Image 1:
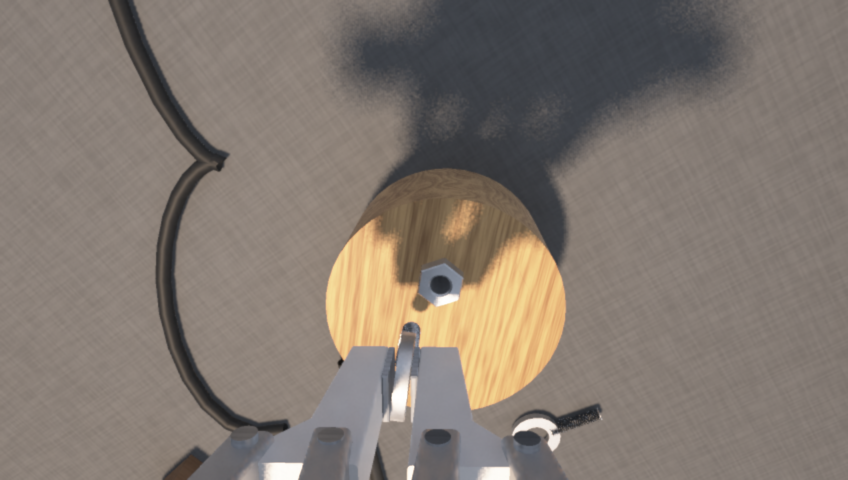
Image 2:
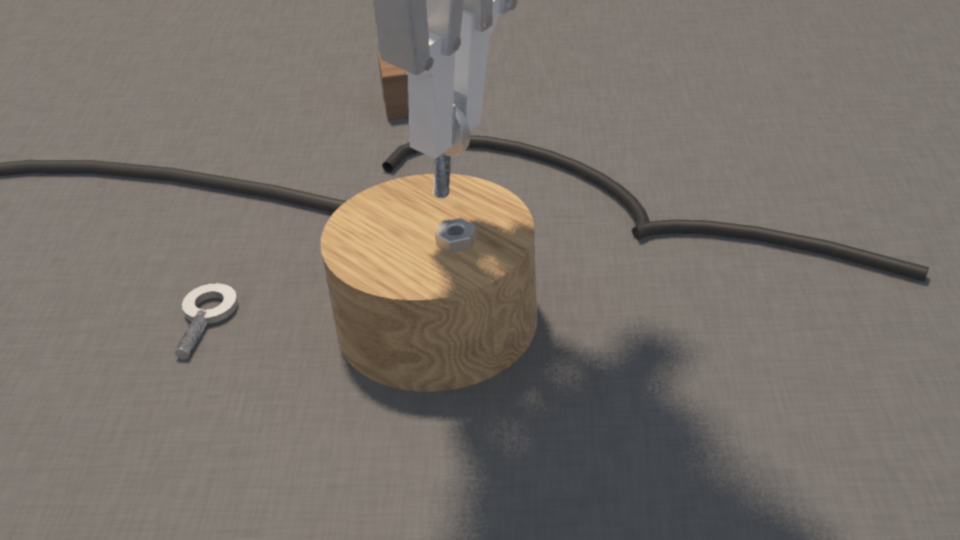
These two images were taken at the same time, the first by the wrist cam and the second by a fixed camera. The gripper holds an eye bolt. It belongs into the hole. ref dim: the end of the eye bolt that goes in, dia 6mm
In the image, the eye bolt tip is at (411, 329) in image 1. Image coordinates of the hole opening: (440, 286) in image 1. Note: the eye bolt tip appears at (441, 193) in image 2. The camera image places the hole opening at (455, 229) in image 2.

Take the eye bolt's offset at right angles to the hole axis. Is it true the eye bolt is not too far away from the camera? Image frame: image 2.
No
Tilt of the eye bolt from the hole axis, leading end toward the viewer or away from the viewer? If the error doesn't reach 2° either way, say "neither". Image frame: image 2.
Away
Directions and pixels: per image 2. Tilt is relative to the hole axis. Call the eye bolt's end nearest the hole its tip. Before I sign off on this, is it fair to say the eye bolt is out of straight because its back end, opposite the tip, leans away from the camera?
No
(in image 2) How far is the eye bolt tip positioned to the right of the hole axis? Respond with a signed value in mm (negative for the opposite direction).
-4.0
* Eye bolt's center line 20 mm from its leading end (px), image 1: (406, 357)
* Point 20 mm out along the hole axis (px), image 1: (438, 316)
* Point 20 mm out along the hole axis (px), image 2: (451, 183)
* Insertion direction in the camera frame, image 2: [0.06, 0.79, 0.61]
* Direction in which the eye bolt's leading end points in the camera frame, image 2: [-0.06, 0.73, 0.68]
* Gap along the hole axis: 6.3 mm
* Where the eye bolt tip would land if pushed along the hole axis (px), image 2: (442, 207)
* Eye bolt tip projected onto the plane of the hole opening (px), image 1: (412, 320)
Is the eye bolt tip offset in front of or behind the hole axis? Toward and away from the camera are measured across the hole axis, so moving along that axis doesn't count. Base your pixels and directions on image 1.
Behind
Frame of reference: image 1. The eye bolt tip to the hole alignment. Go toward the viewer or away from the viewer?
Toward
